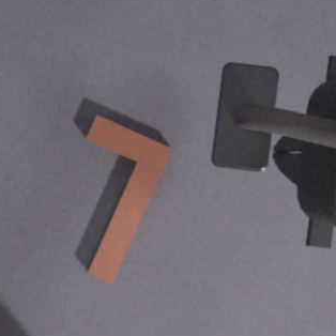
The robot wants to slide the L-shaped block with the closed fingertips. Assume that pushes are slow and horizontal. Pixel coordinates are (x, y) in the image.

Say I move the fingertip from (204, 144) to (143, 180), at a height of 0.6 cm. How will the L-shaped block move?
It slides, and turns counterclockwise by about 10° (seen from above).
